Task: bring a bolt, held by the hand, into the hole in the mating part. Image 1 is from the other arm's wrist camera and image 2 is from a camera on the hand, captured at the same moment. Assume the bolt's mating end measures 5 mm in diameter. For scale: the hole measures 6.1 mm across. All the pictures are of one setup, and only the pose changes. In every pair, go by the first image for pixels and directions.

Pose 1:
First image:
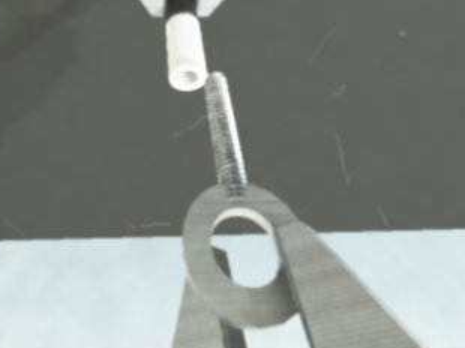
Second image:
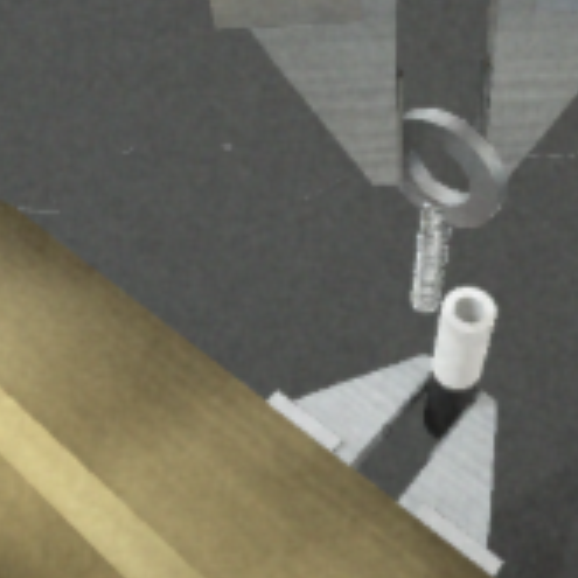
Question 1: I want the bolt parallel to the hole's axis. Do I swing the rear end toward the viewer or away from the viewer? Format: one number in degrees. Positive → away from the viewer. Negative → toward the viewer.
1
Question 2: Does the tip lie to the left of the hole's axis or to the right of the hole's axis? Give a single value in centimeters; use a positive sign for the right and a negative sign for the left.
0.64
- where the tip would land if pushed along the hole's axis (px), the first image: (210, 56)
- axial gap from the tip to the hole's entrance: 0.72 cm

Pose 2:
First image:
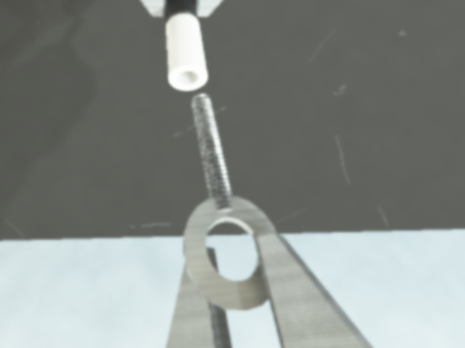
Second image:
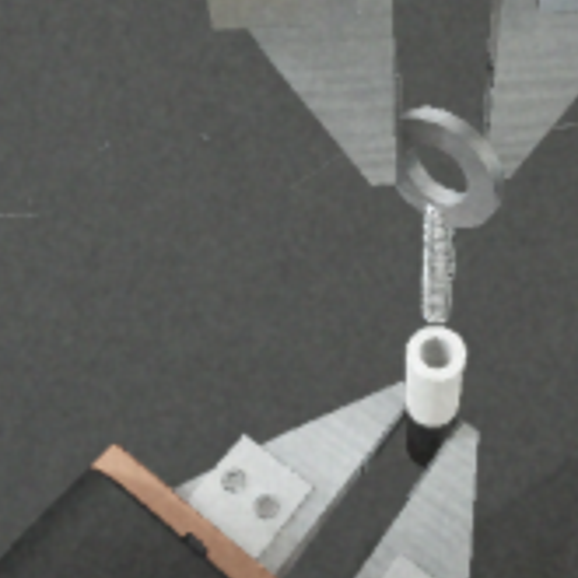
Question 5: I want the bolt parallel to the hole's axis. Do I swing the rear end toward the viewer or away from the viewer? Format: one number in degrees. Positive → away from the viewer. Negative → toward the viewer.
-7
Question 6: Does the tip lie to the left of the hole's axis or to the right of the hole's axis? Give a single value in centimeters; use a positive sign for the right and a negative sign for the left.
0.26
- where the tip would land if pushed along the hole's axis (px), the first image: (199, 90)
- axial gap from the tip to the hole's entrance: 0.27 cm

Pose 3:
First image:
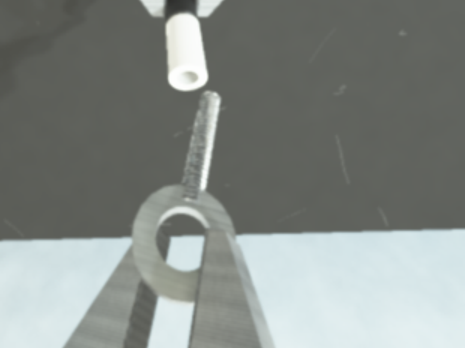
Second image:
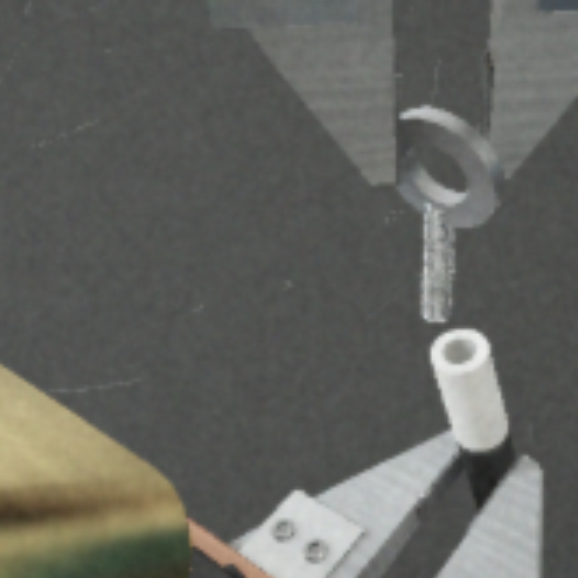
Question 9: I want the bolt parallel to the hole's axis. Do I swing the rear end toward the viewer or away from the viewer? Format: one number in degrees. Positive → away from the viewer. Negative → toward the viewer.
4
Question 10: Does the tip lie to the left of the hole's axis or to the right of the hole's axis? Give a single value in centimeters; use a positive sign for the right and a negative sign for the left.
0.52
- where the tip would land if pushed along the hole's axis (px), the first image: (208, 85)
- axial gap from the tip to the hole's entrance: 0.39 cm

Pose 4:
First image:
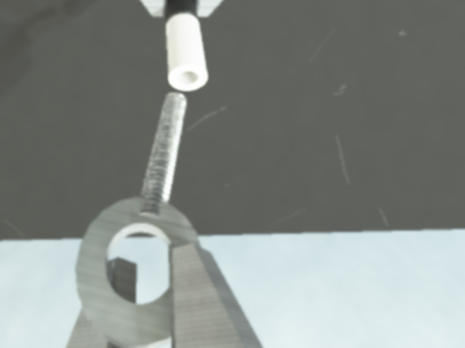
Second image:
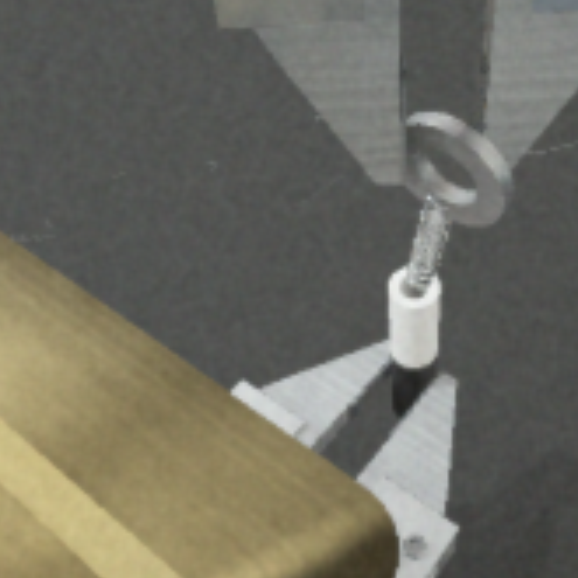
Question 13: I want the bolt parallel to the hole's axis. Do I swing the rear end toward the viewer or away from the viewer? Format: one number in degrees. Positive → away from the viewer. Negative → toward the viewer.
8
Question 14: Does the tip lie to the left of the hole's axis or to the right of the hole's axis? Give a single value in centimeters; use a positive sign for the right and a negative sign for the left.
-0.34
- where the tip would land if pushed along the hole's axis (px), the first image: (173, 67)
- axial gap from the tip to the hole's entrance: 1.00 cm
